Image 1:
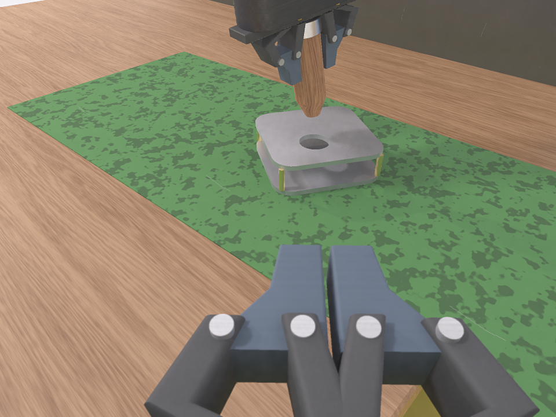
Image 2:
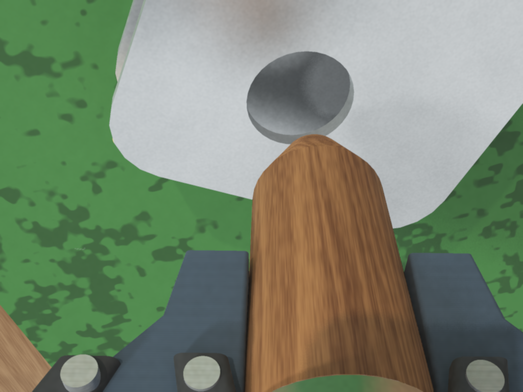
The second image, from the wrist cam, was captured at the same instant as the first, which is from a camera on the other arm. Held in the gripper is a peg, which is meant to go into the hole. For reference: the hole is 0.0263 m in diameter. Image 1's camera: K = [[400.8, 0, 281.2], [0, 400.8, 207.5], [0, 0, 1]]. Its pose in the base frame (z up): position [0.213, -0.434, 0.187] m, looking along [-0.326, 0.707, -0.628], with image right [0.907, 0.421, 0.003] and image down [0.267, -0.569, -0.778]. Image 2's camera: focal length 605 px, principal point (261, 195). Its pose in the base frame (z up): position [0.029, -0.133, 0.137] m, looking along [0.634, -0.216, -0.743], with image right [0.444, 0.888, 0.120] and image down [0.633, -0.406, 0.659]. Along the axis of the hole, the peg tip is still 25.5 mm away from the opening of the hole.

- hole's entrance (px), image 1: (314, 141)
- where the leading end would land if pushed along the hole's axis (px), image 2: (293, 93)
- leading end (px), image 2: (313, 159)
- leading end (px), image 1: (312, 113)
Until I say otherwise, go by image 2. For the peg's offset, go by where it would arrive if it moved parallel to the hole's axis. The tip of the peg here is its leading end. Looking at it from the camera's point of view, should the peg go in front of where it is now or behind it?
behind
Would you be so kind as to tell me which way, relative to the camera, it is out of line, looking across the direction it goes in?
Toward the camera
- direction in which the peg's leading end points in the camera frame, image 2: [0.01, -0.59, 0.80]
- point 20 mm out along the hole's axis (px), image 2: (316, 150)
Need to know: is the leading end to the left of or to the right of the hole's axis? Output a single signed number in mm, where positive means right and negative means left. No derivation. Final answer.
-1
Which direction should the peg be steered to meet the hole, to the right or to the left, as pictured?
It should be steered to the right.
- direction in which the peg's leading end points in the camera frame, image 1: [0.16, 0.76, 0.63]
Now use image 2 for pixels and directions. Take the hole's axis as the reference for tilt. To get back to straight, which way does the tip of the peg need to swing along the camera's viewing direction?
Toward the camera
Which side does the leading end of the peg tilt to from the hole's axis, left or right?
right
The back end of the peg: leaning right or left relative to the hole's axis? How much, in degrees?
6° left
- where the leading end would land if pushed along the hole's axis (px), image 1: (311, 141)
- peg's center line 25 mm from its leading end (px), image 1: (309, 84)
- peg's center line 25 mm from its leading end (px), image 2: (321, 237)
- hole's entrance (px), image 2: (300, 100)
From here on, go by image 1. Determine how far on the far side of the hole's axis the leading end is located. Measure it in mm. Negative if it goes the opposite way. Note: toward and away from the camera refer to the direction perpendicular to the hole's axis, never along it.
0
